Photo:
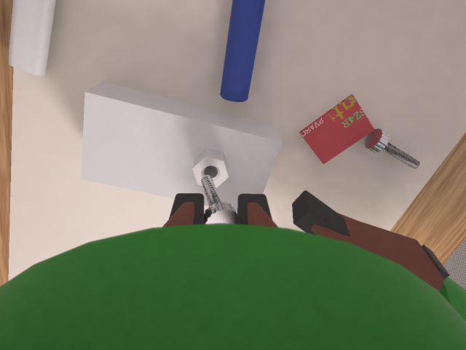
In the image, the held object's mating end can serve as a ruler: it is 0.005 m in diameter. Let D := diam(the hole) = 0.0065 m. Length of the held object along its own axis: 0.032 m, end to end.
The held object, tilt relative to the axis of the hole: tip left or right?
Left
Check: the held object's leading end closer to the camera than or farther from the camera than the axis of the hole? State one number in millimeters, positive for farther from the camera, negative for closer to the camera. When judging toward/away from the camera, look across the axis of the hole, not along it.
0
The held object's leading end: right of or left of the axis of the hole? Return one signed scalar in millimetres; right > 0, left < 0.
-2
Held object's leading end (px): [206, 179]
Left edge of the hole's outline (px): [203, 172]
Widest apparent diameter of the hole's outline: 14 px
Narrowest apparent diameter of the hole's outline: 13 px
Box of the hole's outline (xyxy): [203, 166, 217, 179]
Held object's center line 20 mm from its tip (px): [215, 204]
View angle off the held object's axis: 30°
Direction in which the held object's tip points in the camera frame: [-0.24, -0.47, 0.85]
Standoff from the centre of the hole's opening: 7 mm
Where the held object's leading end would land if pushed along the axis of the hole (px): [207, 172]
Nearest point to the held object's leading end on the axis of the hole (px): [210, 180]
